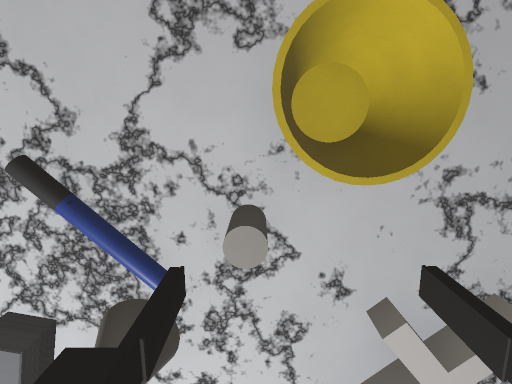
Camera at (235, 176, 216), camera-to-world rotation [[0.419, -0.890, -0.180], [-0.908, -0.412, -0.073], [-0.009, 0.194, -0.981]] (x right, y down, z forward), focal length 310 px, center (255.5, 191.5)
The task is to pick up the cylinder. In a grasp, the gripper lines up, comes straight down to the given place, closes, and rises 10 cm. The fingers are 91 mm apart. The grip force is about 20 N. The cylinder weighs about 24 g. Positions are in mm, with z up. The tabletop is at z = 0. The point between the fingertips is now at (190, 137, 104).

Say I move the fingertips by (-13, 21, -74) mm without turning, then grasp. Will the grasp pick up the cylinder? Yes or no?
Yes

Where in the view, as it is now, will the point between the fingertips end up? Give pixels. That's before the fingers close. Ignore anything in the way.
(246, 229)
